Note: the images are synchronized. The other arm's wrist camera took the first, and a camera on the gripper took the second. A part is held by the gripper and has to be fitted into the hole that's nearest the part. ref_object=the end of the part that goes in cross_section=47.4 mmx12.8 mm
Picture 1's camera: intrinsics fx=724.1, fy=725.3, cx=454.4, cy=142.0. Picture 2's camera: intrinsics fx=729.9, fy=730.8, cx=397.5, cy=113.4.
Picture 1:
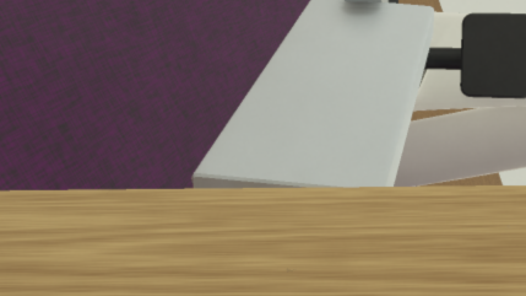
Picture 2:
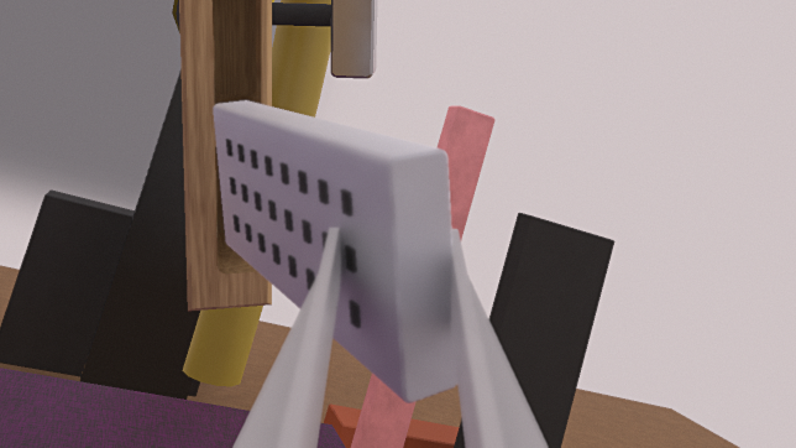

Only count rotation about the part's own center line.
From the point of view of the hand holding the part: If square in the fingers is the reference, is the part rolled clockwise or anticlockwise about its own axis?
anticlockwise
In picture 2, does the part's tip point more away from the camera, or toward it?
away
